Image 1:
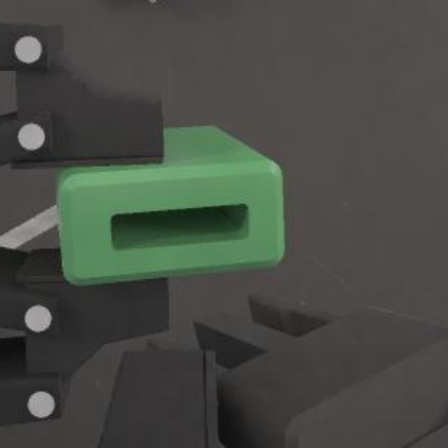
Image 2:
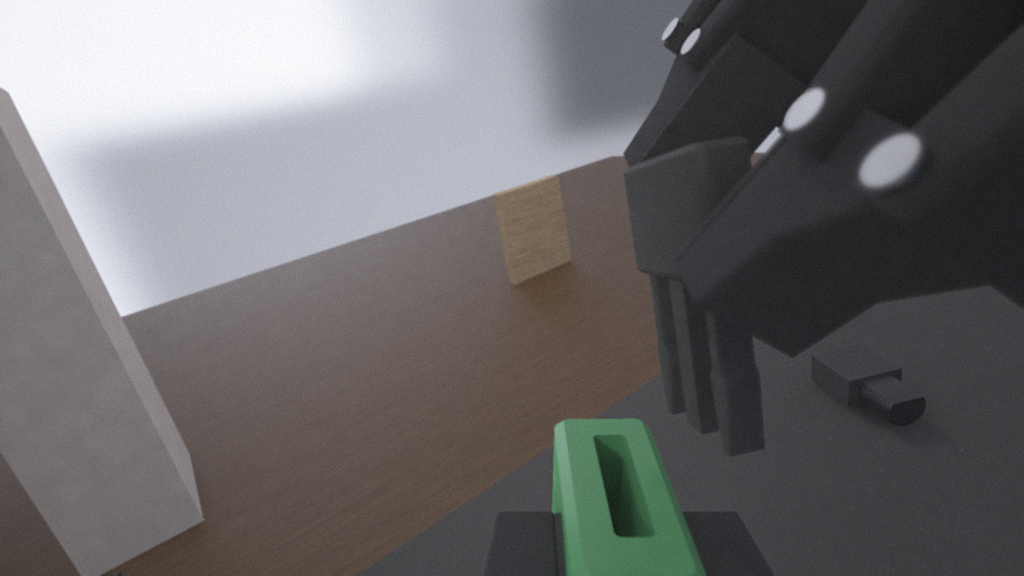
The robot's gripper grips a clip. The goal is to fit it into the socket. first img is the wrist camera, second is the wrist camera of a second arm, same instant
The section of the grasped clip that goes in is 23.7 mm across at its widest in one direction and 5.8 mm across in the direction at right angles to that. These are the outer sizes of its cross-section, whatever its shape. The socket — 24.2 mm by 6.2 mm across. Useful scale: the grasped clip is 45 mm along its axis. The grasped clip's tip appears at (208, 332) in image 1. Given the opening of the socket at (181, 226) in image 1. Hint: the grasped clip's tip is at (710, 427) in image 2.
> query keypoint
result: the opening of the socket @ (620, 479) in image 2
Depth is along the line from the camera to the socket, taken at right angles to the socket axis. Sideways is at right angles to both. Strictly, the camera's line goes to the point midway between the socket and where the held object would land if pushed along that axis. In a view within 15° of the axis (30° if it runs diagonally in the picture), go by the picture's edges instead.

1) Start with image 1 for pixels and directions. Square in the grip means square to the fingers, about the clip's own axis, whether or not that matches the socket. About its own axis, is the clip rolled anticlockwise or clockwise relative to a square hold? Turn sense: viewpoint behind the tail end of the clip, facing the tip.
anticlockwise
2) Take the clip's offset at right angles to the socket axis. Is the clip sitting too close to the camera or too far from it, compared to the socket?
Too far
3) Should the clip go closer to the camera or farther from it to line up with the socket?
Closer
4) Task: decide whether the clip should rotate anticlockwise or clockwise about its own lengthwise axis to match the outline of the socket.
clockwise
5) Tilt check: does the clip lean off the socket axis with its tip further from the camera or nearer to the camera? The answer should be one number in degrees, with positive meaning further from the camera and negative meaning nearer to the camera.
0.8
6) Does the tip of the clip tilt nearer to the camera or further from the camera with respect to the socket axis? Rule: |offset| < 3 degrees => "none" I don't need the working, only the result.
none
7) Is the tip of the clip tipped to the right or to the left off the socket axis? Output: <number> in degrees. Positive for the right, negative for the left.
-17.7
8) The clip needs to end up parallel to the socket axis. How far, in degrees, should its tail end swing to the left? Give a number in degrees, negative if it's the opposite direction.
17.7
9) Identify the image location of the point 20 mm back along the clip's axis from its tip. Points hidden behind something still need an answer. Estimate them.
(274, 360)
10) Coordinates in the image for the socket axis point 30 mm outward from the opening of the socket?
(222, 286)
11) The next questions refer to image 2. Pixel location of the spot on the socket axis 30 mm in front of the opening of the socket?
(635, 319)
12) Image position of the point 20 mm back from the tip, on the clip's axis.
(696, 310)
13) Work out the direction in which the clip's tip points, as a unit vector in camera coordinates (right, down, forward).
[0.16, 0.98, 0.11]
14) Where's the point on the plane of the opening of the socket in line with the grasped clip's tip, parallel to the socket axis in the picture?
(703, 470)
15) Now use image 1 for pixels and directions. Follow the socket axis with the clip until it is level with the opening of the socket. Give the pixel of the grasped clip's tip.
(196, 311)
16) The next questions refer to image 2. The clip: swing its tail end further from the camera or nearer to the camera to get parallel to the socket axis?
nearer
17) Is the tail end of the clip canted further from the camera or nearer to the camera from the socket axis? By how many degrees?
11.5 degrees further
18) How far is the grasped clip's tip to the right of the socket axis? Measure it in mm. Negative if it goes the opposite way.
13.3
